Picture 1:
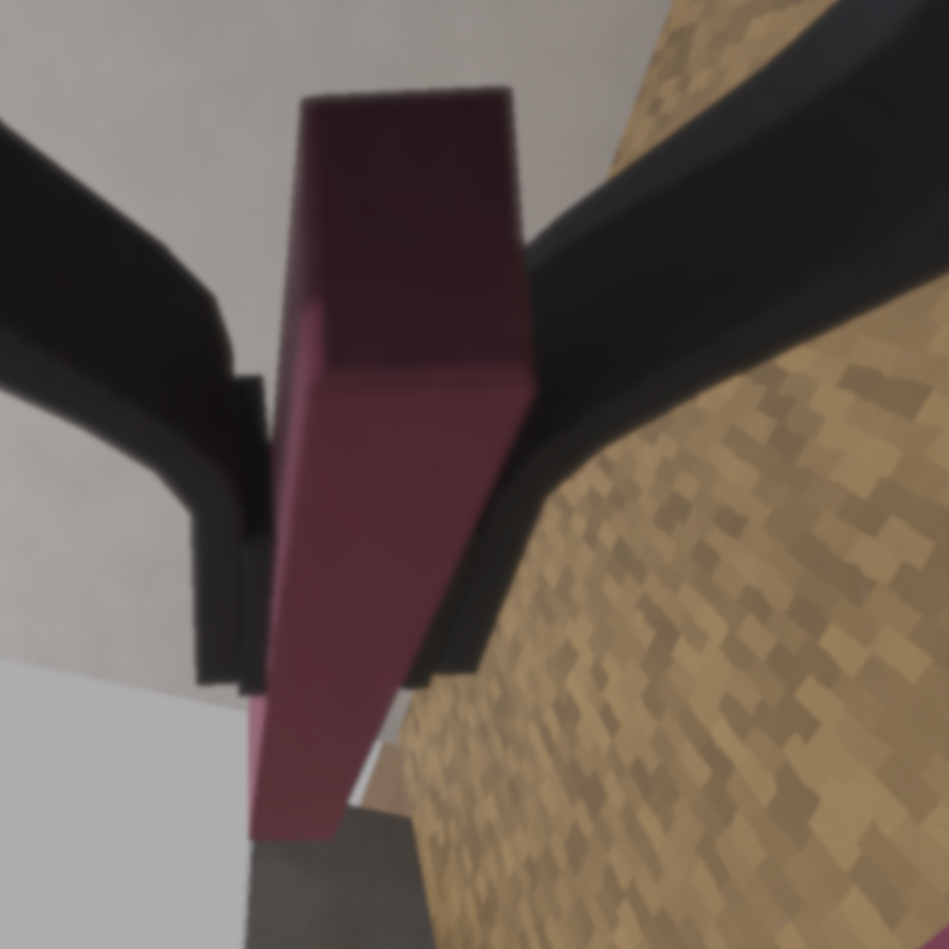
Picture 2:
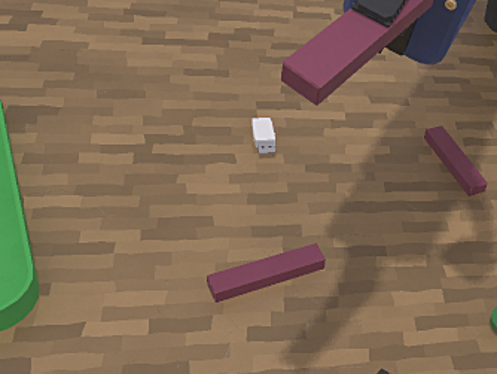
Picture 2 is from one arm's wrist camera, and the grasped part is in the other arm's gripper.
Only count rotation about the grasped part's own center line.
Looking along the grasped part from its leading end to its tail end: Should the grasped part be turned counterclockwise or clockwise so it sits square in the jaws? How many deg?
clockwise, 2 degrees
